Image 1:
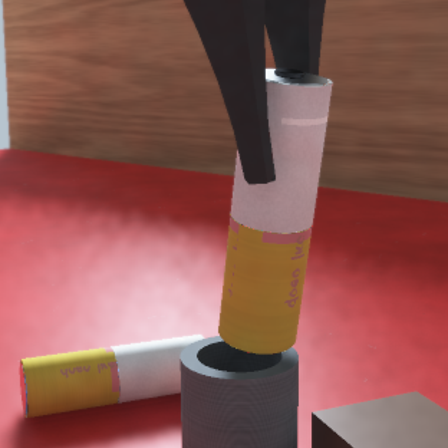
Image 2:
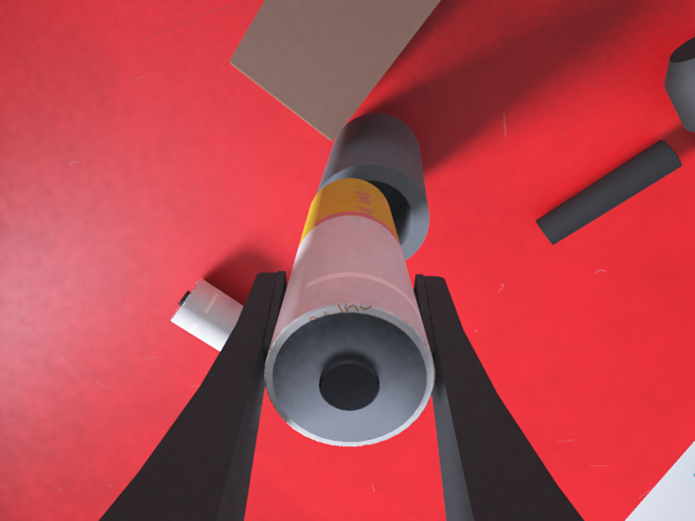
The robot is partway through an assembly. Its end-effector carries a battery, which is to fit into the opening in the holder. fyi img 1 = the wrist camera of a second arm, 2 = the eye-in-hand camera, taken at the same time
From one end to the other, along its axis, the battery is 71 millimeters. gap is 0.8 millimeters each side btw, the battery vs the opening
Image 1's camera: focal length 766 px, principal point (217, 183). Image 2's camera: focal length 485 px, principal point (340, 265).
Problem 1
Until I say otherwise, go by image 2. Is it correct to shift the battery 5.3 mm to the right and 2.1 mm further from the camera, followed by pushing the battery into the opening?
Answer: No. Swing the battery's back end 3° to the left and 10° further from the camera, pivoting on its leading end. Then make that move, and guide it straight in.
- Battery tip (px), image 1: (257, 334)
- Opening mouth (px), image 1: (239, 355)
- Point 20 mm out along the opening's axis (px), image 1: (239, 282)
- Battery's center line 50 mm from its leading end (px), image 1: (279, 156)
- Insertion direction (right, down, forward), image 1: [0.01, 0.99, 0.16]
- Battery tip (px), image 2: (349, 218)
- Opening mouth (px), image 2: (369, 220)
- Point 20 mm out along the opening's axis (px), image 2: (366, 258)
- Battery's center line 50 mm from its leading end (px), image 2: (349, 307)
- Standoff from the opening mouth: 4.5 mm
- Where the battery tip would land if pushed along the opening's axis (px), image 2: (350, 211)
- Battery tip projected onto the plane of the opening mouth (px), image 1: (257, 350)
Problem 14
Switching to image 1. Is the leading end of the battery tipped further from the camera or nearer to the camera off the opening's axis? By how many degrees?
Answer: Further, 8°
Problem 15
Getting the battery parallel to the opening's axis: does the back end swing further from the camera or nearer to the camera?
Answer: Further
